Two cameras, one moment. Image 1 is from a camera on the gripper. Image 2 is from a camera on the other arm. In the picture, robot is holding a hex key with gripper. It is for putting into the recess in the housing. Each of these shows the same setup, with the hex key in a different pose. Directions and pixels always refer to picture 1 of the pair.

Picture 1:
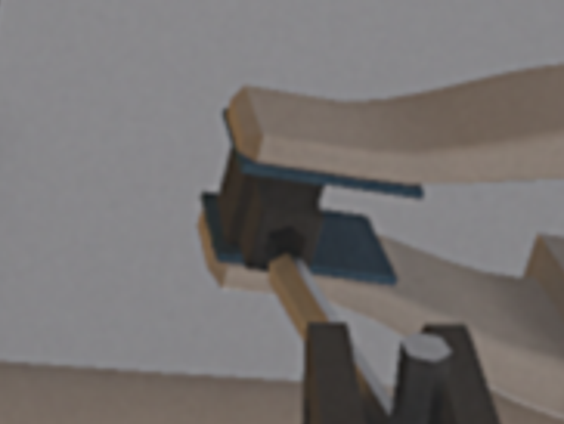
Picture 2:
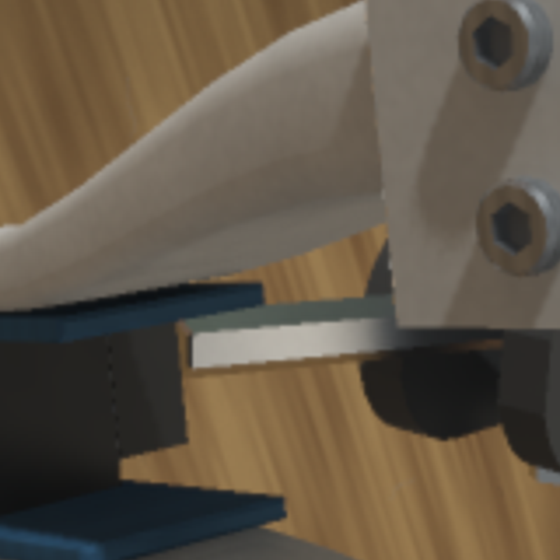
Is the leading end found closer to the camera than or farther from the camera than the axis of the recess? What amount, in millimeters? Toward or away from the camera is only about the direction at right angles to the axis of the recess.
1 mm farther

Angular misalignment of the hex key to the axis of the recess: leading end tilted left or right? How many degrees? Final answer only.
10 degrees left

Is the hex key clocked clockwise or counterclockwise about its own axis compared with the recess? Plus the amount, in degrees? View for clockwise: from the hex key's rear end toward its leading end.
8 degrees counterclockwise
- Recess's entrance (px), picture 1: (285, 245)
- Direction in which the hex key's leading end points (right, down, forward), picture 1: [-0.28, -0.23, 0.93]

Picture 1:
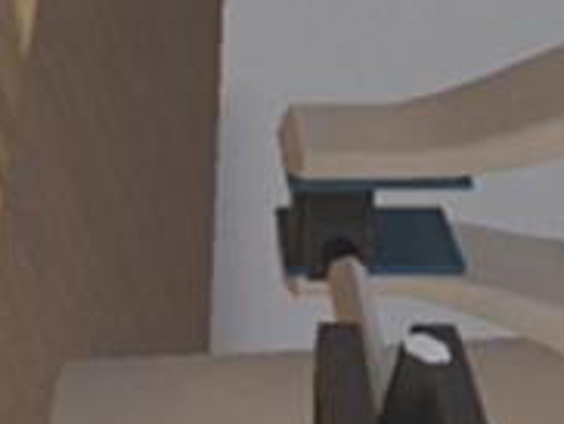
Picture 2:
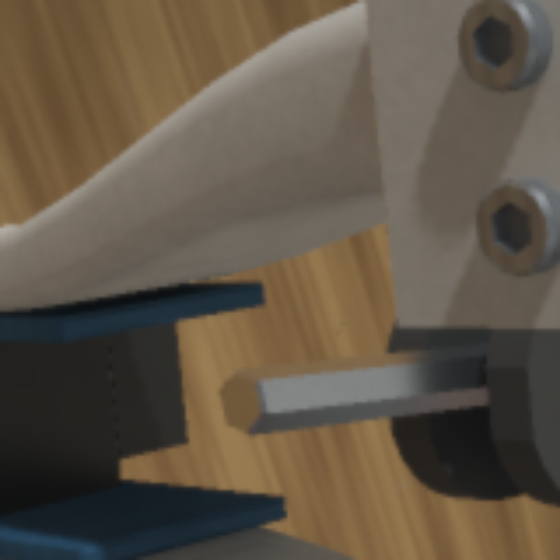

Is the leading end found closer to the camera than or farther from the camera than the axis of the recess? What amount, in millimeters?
4 mm closer

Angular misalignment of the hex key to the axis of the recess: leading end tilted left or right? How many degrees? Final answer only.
1 degree left

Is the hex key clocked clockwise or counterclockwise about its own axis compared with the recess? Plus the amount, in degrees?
13 degrees clockwise

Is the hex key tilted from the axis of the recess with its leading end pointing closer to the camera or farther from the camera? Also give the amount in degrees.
4 degrees farther
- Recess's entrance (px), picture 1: (339, 254)
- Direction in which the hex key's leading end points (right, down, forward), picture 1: [-0.03, -0.20, 0.98]

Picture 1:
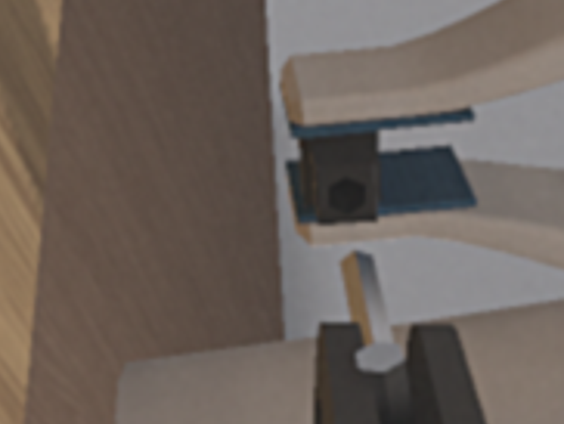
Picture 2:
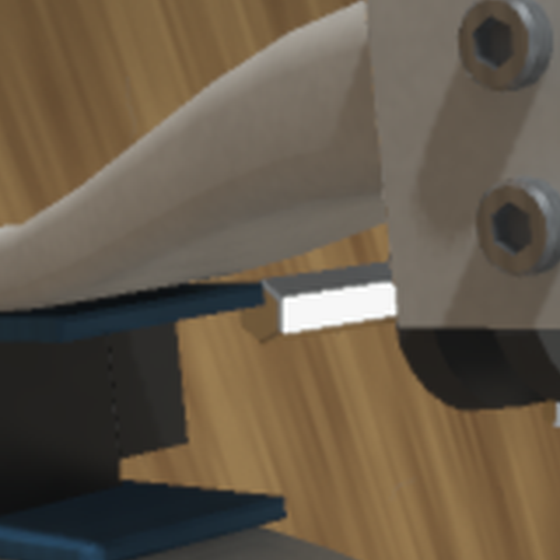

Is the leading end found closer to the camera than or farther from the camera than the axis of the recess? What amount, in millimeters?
3 mm farther

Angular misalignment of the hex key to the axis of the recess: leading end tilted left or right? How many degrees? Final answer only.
1 degree left

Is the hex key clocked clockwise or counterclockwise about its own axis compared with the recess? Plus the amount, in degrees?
7 degrees counterclockwise

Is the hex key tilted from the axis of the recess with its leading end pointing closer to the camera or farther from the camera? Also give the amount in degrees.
1 degree farther
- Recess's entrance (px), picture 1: (346, 195)
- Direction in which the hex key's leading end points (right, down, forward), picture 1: [-0.03, -0.24, 0.97]

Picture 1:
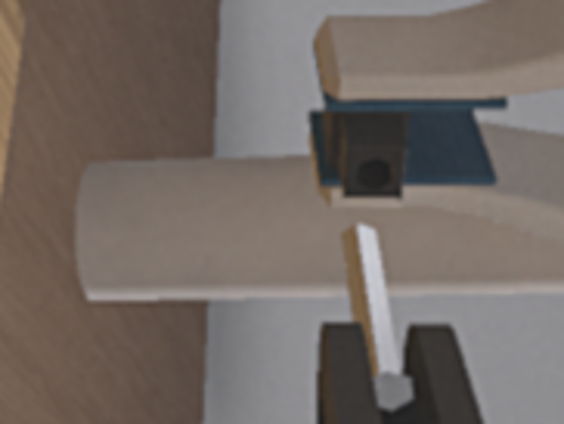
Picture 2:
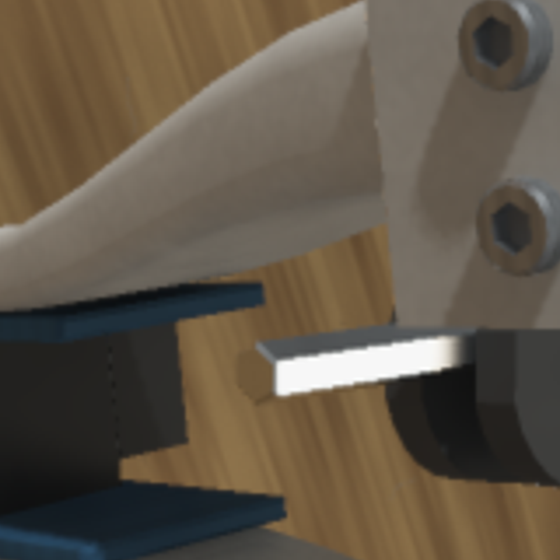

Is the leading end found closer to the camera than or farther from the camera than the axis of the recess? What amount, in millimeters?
3 mm closer

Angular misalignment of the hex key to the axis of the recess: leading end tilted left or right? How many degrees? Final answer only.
1 degree left

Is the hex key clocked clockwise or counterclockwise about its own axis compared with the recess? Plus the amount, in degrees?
8 degrees counterclockwise

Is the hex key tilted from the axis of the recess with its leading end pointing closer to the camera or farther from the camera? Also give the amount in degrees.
2 degrees farther
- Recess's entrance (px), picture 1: (375, 174)
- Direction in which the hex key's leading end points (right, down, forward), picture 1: [-0.02, -0.40, 0.92]

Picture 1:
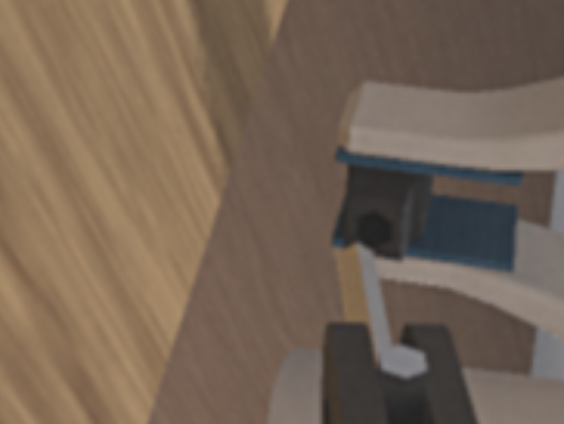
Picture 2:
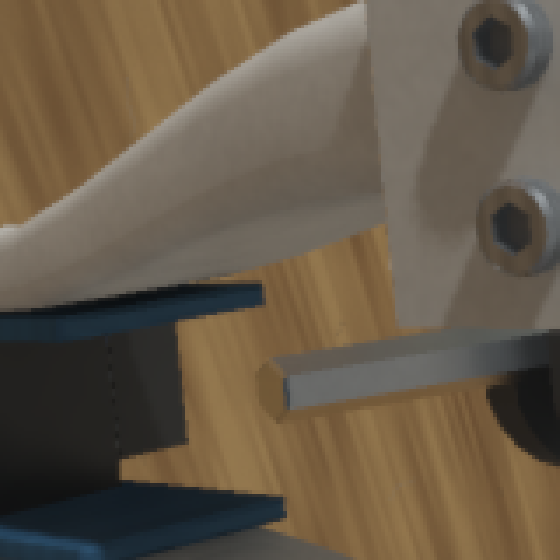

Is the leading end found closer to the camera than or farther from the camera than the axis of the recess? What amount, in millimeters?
3 mm closer

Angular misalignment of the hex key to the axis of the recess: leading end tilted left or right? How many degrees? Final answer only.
16 degrees left

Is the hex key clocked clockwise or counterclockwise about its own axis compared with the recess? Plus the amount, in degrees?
0 degrees
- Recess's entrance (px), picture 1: (373, 229)
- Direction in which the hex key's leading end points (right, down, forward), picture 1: [-0.01, -0.28, 0.96]
